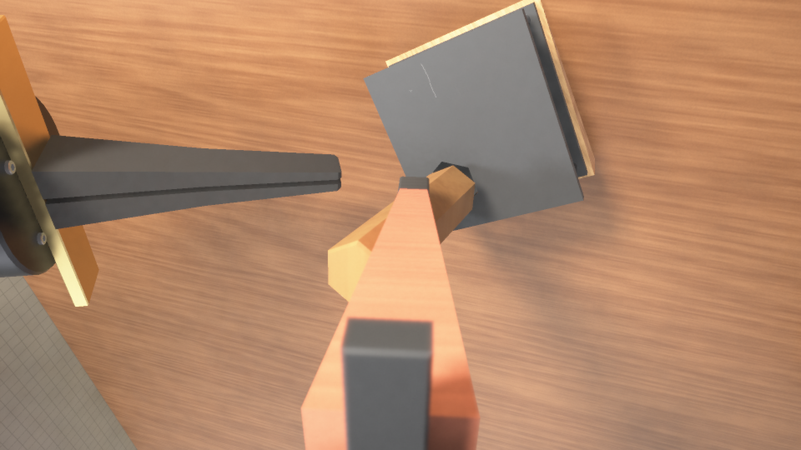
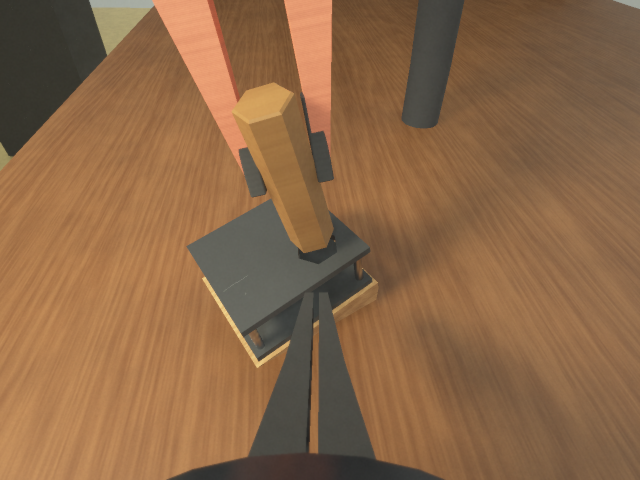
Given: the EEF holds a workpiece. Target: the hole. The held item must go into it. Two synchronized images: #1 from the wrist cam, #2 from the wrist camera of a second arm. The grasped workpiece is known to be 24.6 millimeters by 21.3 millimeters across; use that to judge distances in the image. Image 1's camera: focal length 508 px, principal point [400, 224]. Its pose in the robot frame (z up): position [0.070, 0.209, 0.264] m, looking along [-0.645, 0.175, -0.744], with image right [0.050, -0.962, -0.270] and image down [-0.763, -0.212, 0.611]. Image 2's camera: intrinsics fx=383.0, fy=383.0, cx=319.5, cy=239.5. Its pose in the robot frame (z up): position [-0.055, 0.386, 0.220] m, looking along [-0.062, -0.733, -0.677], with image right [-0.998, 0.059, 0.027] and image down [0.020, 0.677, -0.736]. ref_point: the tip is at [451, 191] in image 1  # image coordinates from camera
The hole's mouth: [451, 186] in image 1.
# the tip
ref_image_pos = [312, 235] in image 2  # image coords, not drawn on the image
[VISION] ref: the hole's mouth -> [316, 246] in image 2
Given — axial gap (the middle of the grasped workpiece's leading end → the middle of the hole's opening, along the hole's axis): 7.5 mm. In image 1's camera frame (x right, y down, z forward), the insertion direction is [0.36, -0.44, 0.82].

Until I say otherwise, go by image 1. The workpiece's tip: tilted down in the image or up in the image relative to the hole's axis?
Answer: down
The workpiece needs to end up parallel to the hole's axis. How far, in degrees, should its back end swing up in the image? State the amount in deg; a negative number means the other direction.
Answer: -4
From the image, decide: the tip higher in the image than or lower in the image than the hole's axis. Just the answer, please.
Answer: higher
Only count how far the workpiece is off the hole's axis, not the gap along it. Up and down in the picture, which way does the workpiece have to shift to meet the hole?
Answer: Down
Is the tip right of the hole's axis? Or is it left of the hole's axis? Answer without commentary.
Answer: right
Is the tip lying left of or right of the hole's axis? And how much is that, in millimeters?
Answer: right, 2.0 mm
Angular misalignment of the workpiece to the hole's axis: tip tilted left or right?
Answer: right
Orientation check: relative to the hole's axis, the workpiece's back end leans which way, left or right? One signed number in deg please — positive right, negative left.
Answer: -4
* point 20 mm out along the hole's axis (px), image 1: [438, 203]
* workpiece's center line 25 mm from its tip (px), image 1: [430, 209]
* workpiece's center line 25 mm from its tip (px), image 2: [301, 206]
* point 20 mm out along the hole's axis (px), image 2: [311, 222]
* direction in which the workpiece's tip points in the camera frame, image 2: [0.20, 0.57, 0.79]
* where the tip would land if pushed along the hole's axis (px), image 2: [314, 244]
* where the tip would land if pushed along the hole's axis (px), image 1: [456, 184]
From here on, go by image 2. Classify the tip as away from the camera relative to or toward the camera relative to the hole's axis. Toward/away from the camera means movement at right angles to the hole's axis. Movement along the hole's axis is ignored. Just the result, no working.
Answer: away
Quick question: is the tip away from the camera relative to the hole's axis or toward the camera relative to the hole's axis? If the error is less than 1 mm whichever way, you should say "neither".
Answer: away
